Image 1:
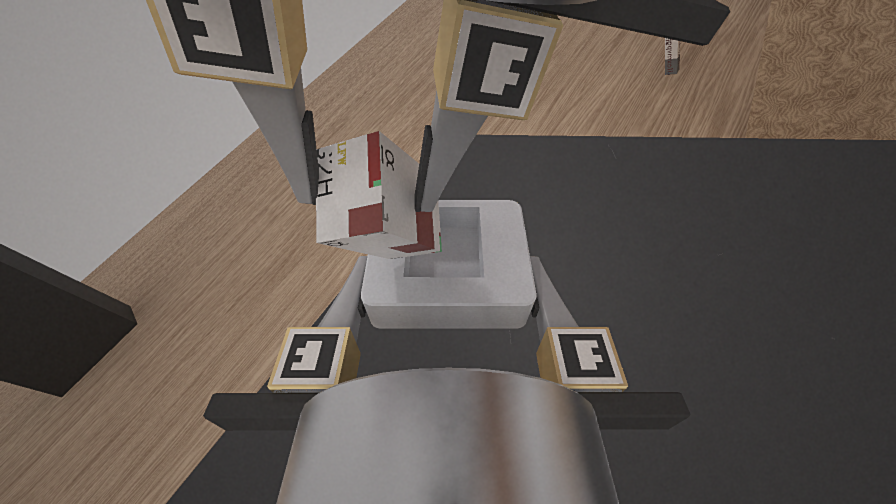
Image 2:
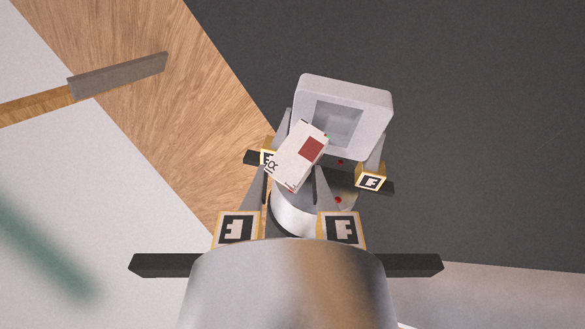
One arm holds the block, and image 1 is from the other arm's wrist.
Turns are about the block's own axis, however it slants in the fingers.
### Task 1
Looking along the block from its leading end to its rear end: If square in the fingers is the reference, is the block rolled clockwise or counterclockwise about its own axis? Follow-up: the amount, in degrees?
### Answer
5° clockwise

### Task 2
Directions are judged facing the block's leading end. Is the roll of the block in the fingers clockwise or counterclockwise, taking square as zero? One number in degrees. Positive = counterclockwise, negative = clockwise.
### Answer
-5

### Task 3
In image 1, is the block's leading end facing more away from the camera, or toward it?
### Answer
away

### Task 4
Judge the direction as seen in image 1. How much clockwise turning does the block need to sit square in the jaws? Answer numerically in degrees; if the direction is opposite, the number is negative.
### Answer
5

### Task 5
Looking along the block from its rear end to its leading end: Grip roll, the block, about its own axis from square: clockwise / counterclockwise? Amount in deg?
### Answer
5° counterclockwise
